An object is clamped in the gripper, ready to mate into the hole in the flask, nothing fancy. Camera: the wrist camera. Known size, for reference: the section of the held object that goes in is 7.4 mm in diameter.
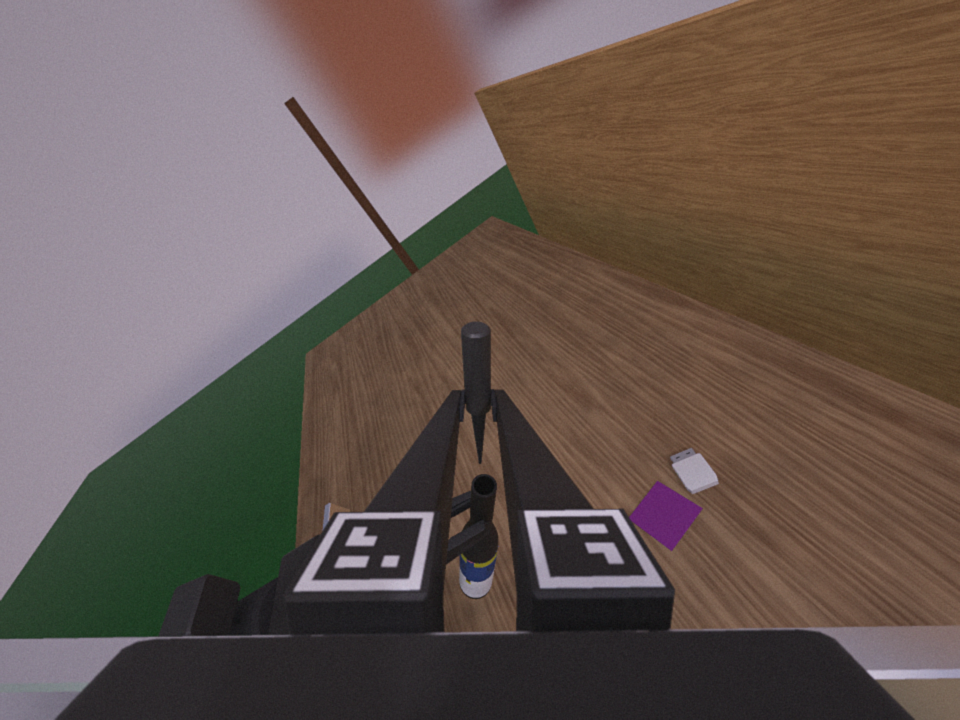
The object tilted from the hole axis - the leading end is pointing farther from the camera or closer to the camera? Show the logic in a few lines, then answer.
If it were straight, the object would be seen about 33° from end-on
It's seen about 38° from end-on
Its back end leans 38 - 33 = 5° farther from the camera, so its leading end points closer to the camera
So: closer
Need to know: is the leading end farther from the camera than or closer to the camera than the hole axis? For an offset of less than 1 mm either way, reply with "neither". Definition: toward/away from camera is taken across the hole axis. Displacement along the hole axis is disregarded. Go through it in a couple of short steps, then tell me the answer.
Leading end at (480, 462), hole at (484, 485)
Gap along the axis ≈ 10.5 mm
Pushed straight in, it lands at (479, 474)
Its miss has a component of 10.7 px farther from the camera
Scale that way ≈ 1.74 px/mm
Offset = 10.7 / 1.74 = 6.1 mm
So: farther
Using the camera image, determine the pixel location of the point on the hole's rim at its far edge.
(484, 476)
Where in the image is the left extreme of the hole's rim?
(473, 484)
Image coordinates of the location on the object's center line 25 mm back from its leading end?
(479, 428)
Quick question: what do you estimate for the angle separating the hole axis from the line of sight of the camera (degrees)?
30
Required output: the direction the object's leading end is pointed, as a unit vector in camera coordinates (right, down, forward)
[0.02, 0.81, 0.59]
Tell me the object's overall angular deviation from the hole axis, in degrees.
6
